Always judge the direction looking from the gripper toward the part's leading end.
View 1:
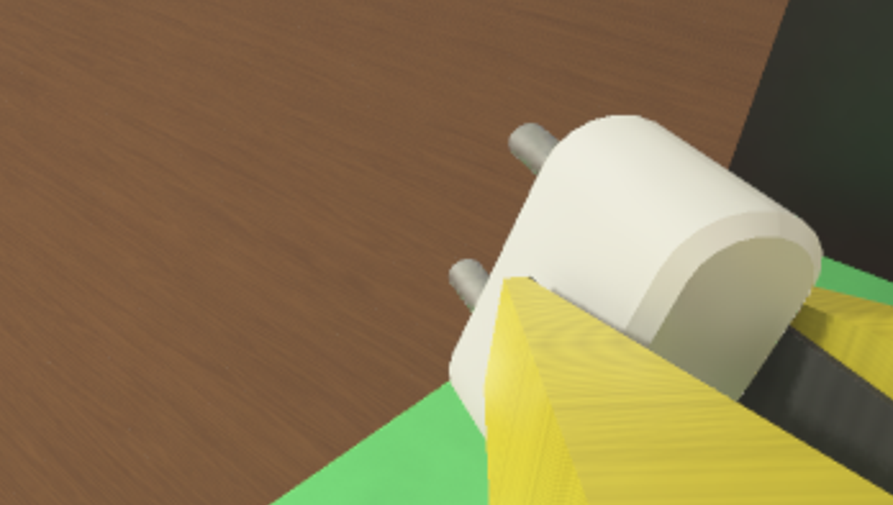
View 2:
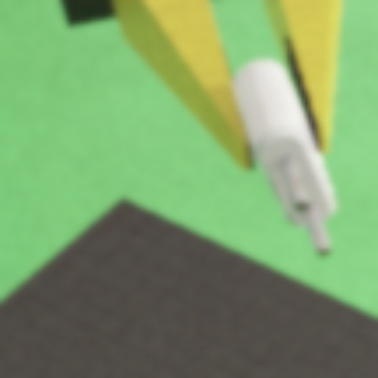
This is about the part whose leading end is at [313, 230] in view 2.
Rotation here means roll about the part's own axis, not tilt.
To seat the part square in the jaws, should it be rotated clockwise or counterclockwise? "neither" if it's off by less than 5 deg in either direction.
Counterclockwise
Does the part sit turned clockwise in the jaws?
Yes
